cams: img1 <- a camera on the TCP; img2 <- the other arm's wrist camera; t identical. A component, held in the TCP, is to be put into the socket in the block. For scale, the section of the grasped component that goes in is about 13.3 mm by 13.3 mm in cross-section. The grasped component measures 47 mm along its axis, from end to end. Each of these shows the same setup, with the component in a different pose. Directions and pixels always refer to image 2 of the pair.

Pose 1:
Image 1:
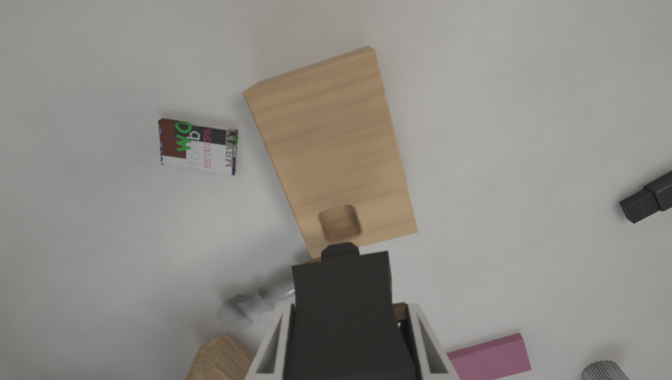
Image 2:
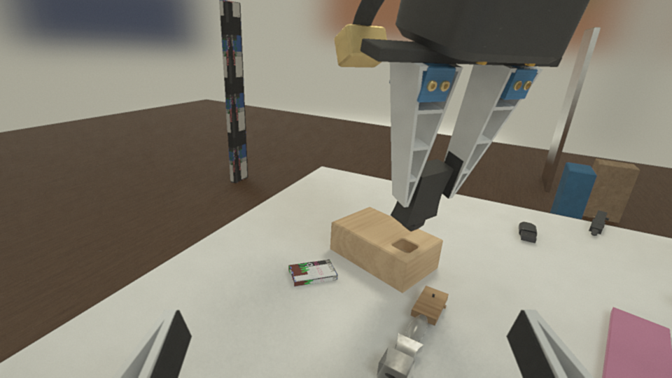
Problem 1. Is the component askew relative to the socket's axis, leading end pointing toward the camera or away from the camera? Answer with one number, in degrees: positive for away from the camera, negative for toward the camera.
6
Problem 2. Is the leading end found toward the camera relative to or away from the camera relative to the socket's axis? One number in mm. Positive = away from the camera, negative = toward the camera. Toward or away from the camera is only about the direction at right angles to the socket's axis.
-1.0
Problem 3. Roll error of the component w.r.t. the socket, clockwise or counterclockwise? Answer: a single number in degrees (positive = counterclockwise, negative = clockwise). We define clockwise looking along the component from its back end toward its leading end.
-6
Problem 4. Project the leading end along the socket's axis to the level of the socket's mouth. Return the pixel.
[407, 246]
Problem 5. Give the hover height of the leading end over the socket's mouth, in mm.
16.0 mm

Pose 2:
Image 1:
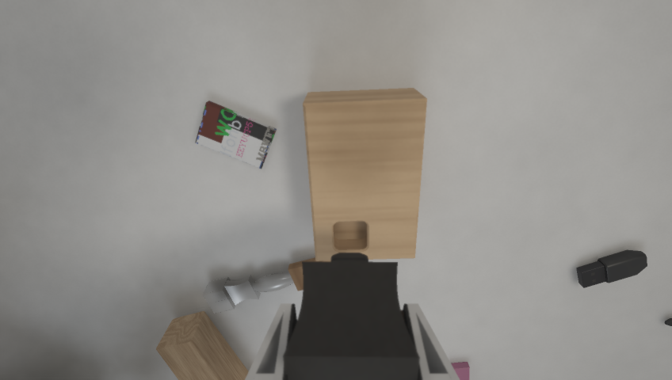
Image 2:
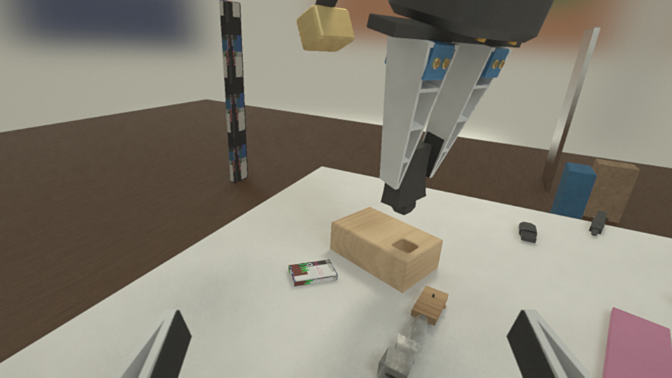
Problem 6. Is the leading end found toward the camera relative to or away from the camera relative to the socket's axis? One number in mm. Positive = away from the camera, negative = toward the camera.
1.9
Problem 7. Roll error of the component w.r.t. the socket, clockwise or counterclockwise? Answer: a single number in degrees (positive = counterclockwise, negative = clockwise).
-1
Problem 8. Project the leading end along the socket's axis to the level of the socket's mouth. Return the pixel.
[398, 242]
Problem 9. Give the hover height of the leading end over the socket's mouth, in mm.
25.2 mm

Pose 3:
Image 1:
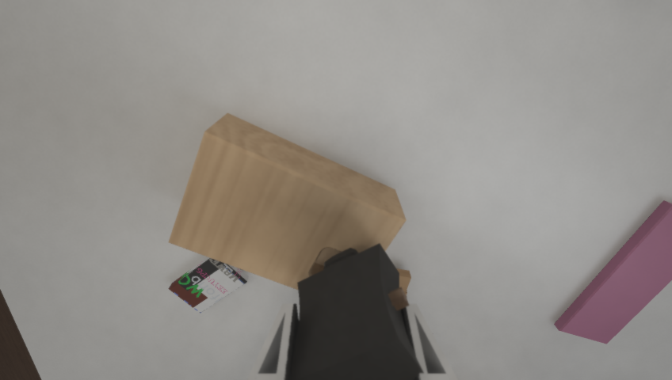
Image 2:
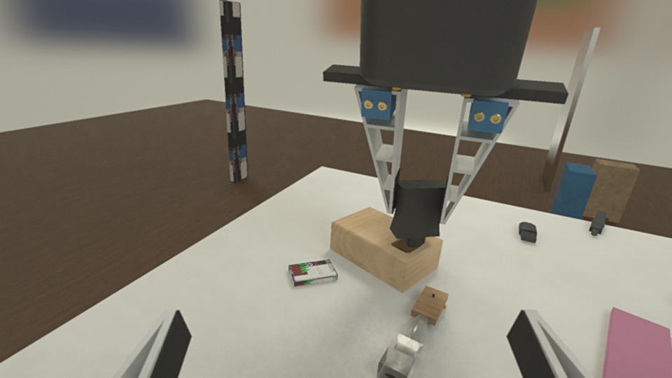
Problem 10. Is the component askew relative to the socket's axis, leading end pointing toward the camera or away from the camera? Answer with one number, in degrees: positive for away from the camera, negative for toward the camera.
0
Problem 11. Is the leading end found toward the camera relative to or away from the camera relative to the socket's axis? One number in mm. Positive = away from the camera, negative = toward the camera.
3.5
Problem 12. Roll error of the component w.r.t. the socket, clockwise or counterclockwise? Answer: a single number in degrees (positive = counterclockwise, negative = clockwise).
-33
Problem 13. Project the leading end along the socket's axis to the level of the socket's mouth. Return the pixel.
[412, 244]
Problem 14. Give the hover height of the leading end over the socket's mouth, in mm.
0.1 mm

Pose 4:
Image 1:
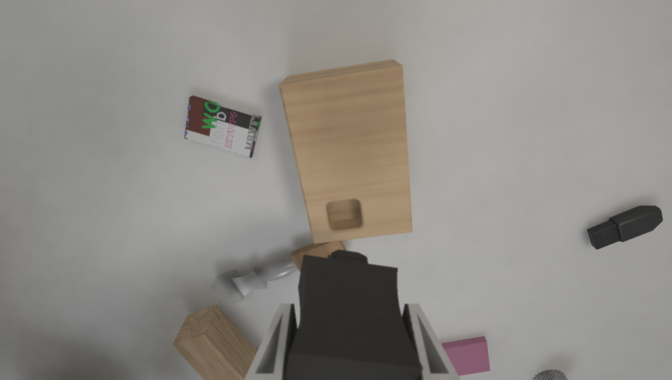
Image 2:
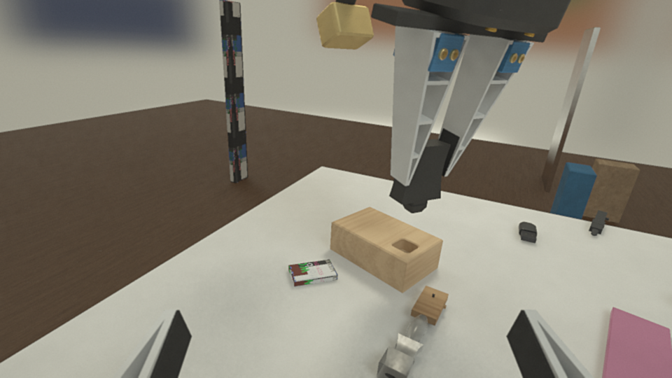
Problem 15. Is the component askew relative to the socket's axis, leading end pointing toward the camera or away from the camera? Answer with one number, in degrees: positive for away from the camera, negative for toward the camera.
-1
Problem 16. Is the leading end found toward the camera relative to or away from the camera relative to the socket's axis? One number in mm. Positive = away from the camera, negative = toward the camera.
-1.0
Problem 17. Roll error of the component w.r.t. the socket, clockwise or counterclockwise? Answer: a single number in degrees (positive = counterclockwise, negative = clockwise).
-18
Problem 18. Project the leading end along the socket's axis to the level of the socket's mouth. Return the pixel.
[407, 246]
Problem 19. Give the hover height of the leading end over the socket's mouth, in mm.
28.9 mm
